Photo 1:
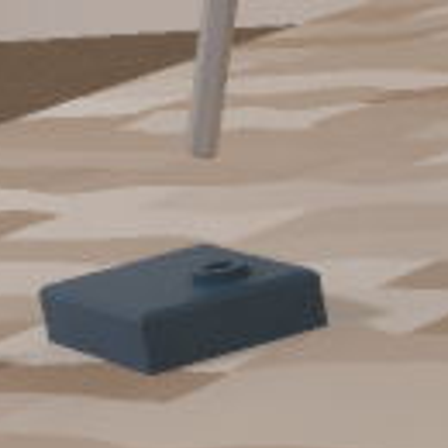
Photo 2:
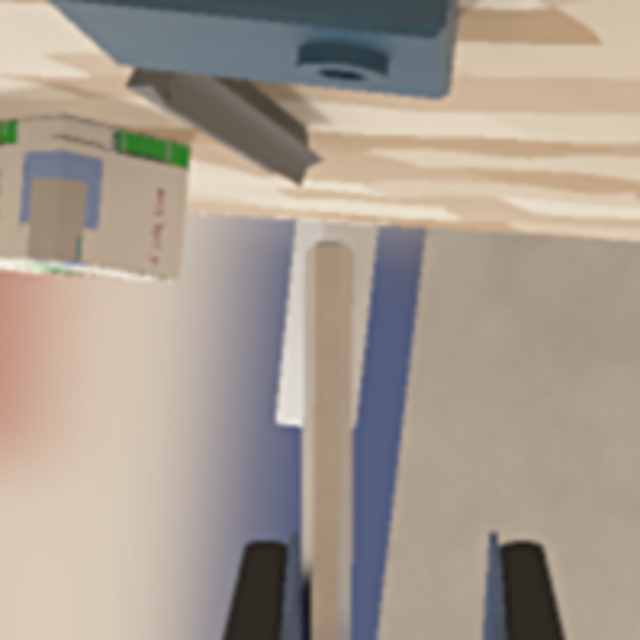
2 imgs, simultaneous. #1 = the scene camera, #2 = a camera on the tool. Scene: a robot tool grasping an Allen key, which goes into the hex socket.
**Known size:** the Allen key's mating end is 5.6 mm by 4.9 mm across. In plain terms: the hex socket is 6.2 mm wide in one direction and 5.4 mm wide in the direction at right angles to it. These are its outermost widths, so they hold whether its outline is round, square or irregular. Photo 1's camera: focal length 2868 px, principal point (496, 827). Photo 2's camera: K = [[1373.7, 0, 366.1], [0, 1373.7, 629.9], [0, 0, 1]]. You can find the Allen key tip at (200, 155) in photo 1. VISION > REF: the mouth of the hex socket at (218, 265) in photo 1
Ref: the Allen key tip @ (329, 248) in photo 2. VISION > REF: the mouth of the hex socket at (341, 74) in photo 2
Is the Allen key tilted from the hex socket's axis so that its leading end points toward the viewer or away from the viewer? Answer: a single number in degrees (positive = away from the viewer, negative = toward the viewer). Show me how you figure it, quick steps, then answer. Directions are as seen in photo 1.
If it were straight, the Allen key would be seen about 81° from end-on
It's seen about 81° from end-on
Its back end leans 81 - 81 = 0°
Final answer: 0
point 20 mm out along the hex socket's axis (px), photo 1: (197, 150)
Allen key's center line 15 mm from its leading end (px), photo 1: (212, 65)
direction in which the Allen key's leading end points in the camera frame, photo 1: [-0.17, 0.92, 0.35]
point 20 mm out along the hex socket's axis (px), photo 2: (322, 254)
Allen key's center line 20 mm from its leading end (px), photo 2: (327, 415)
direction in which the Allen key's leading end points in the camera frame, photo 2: [0.00, -0.99, 0.11]
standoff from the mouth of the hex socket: 19.2 mm
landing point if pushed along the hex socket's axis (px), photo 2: (347, 75)
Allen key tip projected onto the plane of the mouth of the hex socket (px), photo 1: (221, 265)
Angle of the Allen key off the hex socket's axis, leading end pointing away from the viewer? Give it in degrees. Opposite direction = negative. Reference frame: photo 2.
17
